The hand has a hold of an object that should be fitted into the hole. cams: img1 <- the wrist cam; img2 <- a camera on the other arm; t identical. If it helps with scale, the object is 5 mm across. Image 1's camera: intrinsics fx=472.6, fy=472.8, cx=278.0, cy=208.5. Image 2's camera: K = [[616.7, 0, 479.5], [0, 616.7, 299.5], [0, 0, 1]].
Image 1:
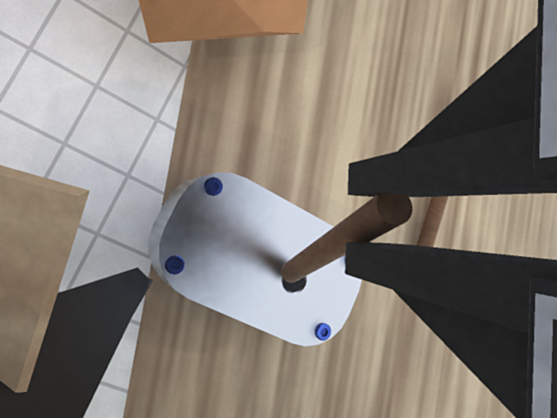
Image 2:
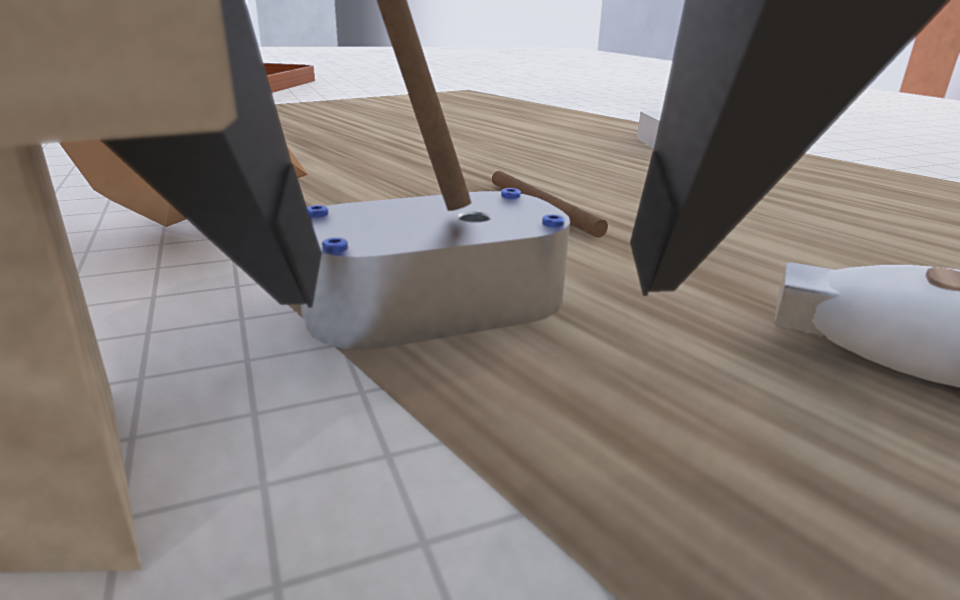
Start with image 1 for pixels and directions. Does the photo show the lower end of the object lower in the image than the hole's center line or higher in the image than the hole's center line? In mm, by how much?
1.6 mm higher
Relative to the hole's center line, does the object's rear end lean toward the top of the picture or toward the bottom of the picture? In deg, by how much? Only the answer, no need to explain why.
12° up
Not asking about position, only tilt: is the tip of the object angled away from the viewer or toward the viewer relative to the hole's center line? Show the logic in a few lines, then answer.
Tip at x=290, y=272
50 mm back along its center line: x=378, y=216
If it were straight, that would be at x=439, y=316
The difference has a component of 73.0 px toward the viewer
At about 5.9 px/mm, that's 73.0 / 5.9 = 12.4 mm
Its rear end leans asin(12.4 / 50) = 14° that way, so its tip points away from the viewer
=> Away
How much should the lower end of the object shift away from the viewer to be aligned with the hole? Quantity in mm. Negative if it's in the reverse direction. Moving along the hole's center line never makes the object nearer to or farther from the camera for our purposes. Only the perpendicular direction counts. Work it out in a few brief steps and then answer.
Image 1: tip at x=290, y=272, hole at x=294, y=280
Image 2: tip at x=459, y=206, hole at x=474, y=216
Let g be the gap along the axis, d the offset away from image 1's camera, and s the offset downward in image 1
s ≈ -1.6 mm
In image 1 it looks -1.4 mm out along the axis: 0.44 g + 0.9 d + 0.01 s = -1.4
In image 2 it looks 2.0 mm out along the axis: 0.95 g + 0.15 d - 0.27 s = 2.0
Solving: g = 2.1 mm, d = -2.5 mm
=> 2.5
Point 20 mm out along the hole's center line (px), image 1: x=335, y=293
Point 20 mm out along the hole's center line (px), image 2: x=476, y=109
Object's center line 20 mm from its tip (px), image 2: x=425, y=101
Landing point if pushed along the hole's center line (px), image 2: x=459, y=216
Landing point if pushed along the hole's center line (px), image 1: x=287, y=271
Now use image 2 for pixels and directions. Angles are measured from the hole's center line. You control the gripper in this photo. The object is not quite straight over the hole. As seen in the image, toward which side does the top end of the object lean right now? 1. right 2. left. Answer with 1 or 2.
2
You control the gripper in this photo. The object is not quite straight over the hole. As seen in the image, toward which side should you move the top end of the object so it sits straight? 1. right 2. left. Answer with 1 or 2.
1
